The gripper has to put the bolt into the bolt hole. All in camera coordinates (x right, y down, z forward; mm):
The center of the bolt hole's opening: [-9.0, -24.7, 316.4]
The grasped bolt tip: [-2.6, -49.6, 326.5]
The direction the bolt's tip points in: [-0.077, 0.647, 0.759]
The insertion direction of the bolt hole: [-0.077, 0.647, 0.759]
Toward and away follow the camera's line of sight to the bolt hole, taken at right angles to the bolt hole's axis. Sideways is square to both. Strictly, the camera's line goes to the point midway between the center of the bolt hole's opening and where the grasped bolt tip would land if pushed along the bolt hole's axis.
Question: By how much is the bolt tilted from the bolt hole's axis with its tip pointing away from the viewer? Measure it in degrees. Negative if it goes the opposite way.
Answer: 0

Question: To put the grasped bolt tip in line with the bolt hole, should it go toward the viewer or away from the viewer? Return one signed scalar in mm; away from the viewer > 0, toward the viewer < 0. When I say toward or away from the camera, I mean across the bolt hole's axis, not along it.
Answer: -26

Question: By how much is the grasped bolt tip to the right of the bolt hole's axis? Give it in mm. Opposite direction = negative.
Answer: 4
